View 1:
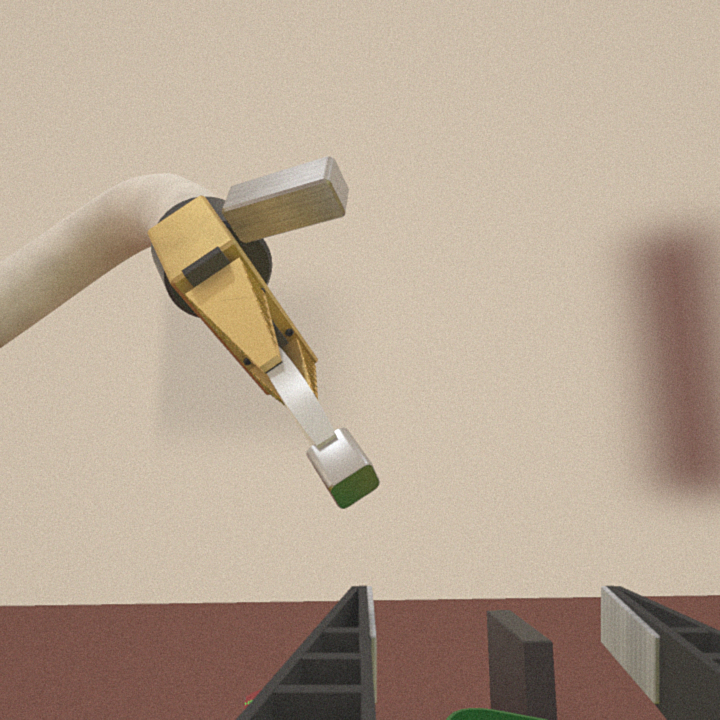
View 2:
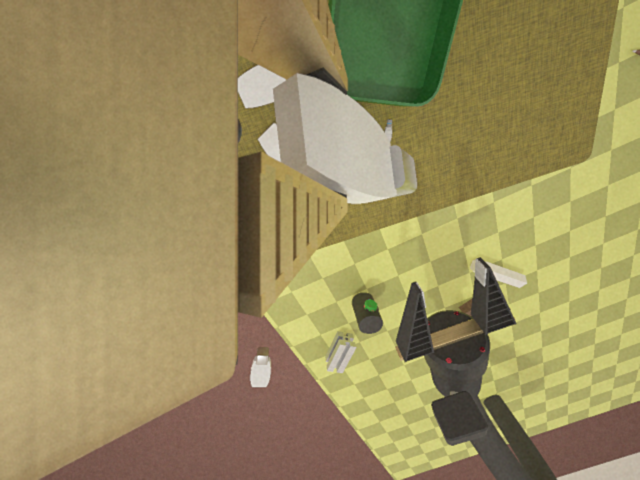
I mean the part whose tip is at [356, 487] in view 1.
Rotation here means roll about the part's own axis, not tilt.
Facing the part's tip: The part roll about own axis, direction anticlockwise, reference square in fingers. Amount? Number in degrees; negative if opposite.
-7
